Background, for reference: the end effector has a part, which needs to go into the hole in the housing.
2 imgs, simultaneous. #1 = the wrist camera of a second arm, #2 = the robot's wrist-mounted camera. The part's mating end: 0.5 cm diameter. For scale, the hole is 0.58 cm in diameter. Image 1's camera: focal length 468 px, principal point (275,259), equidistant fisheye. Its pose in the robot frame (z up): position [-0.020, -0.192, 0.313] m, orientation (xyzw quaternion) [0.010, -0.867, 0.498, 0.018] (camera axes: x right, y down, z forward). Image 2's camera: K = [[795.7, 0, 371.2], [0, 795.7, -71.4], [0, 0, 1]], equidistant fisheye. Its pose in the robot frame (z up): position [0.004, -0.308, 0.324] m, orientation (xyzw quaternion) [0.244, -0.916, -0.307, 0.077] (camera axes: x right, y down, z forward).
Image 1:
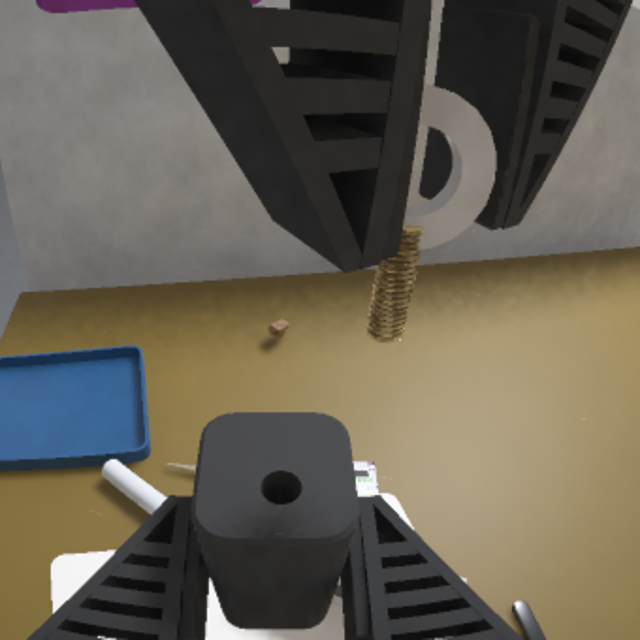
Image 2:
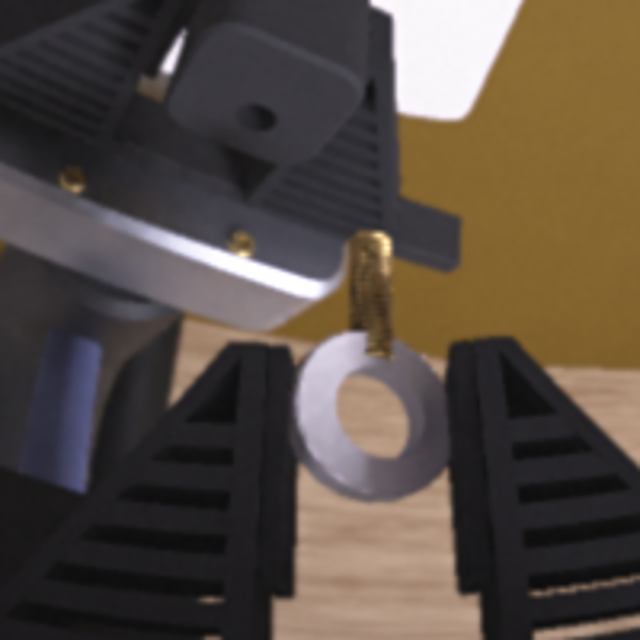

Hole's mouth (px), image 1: (281,487)
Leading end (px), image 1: (383,332)
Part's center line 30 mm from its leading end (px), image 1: (424,92)
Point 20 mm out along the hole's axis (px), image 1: (282,393)
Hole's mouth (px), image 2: (256,118)
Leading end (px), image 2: (369,242)
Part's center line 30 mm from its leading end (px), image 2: (375,491)
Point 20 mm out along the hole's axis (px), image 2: (232,243)
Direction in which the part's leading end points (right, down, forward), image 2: [-0.02, -0.57, 0.82]
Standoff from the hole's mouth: 20.0 mm
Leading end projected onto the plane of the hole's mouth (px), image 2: (377,112)
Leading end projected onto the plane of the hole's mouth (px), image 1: (364,429)
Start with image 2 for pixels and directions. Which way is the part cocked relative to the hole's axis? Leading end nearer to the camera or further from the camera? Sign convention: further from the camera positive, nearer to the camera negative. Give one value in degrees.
2.0
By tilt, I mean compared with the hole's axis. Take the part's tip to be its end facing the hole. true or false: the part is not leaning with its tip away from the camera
false
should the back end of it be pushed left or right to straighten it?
left
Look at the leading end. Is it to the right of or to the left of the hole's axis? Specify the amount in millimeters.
Right, 15.9 mm
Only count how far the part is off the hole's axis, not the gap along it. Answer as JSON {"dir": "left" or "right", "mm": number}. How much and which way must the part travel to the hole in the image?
{"dir": "left", "mm": 15.9}
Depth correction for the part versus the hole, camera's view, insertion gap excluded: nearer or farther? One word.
farther
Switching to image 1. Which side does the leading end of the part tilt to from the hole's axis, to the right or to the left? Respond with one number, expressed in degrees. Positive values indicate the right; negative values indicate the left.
-2.2
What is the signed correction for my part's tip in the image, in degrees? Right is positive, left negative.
2.2°
